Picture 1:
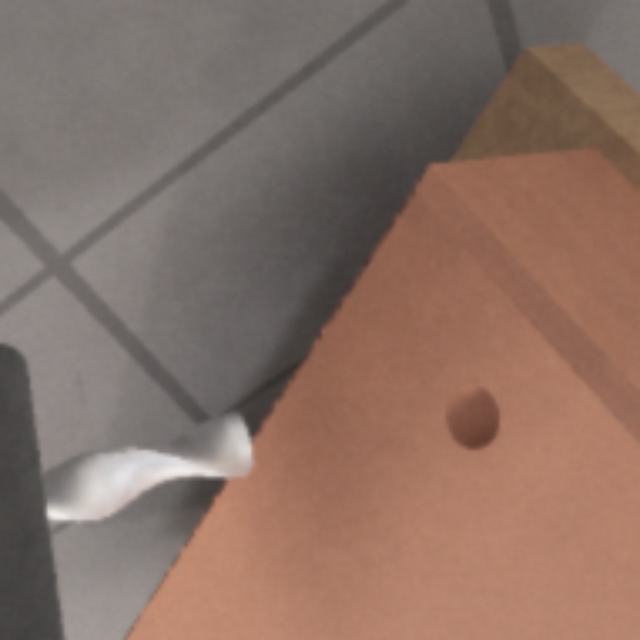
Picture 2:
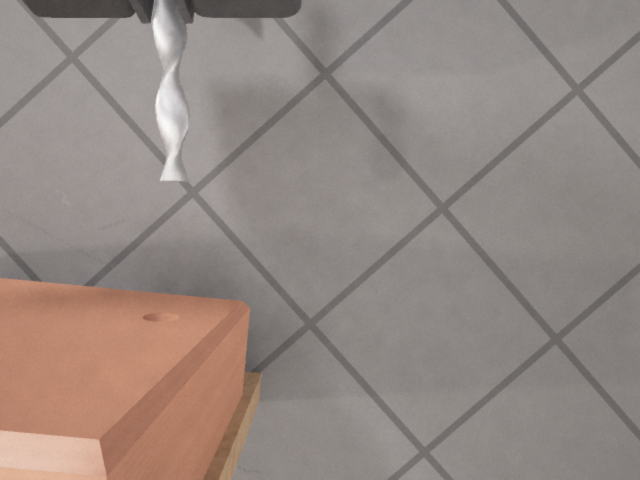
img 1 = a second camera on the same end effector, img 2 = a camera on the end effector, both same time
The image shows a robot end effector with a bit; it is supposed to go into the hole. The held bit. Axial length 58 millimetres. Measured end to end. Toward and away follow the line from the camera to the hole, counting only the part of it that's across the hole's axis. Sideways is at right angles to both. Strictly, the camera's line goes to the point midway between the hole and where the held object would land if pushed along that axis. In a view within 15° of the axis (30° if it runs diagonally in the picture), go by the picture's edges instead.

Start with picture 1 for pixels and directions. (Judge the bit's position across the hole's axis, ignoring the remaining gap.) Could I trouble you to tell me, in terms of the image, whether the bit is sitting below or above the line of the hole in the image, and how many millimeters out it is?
Above, 1.0 mm
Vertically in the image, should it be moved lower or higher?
Lower
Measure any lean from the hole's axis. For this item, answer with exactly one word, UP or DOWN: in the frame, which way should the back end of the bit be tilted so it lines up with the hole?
UP
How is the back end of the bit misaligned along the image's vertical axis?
Tilted down
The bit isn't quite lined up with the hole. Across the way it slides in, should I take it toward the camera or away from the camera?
toward
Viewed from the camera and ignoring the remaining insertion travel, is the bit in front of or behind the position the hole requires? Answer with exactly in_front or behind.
behind
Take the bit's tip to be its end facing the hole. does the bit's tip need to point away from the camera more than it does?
yes
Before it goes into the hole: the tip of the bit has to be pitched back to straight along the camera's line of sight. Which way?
Away from the lens
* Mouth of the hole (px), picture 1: (472, 417)
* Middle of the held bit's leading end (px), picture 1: (241, 443)
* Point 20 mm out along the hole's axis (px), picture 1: (213, 463)
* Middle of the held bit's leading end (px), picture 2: (175, 181)
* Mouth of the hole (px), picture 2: (161, 317)
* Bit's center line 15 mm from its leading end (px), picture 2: (171, 58)
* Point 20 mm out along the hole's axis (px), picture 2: (174, 157)
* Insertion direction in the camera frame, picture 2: [-0.10, 0.99, 0.04]
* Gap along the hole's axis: 17.2 mm
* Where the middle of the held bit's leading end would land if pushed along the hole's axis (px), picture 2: (164, 314)
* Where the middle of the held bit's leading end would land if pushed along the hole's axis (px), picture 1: (459, 404)
